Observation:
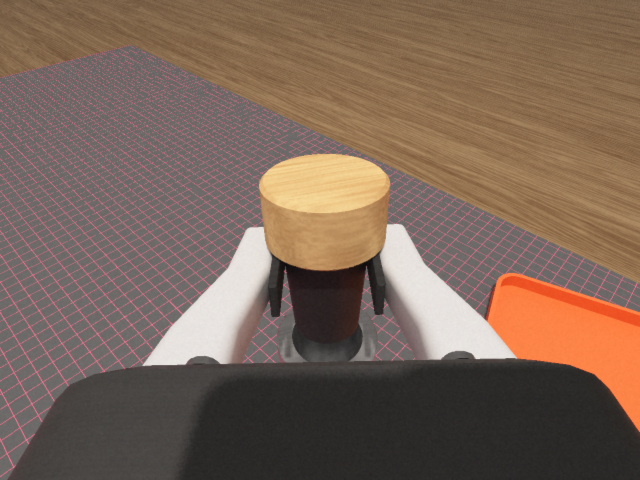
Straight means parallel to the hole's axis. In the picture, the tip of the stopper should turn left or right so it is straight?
left

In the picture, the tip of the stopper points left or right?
right

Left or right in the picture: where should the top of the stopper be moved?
Right

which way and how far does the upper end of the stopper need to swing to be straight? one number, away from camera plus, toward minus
-9°

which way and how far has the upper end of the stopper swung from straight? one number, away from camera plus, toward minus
+9°

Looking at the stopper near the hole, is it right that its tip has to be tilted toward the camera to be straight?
No

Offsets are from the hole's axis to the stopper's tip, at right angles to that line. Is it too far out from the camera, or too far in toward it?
Too far in toward the camera, 1.8 mm.

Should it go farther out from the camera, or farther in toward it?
Farther out from the camera, 1.8 mm.

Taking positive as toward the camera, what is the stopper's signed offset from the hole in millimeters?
+1.8 mm
